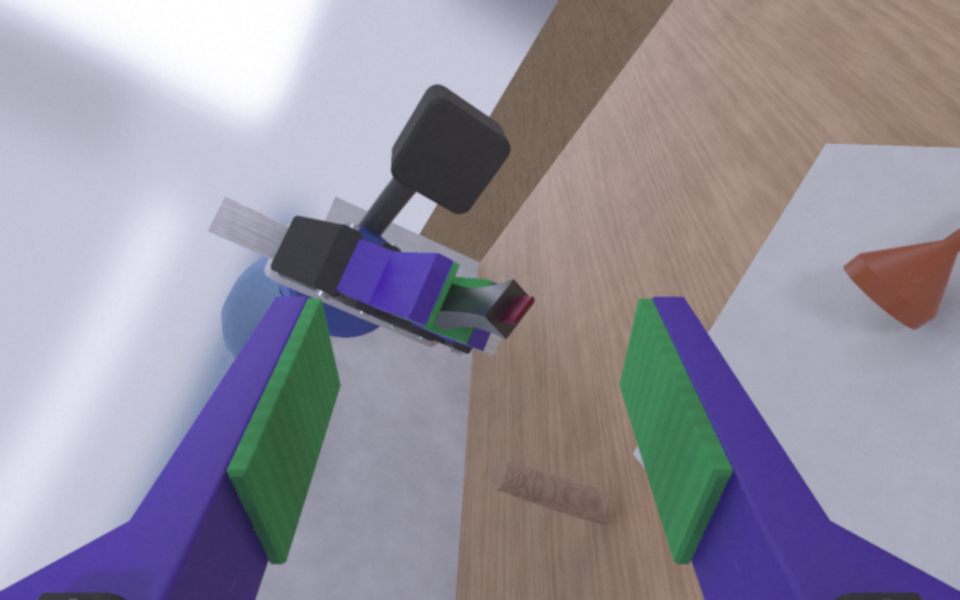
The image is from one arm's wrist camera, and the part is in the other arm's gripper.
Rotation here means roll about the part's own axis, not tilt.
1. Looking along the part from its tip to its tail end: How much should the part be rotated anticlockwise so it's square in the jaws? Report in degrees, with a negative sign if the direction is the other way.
+19.0

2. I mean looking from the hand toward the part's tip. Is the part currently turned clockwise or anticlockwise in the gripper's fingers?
Anticlockwise
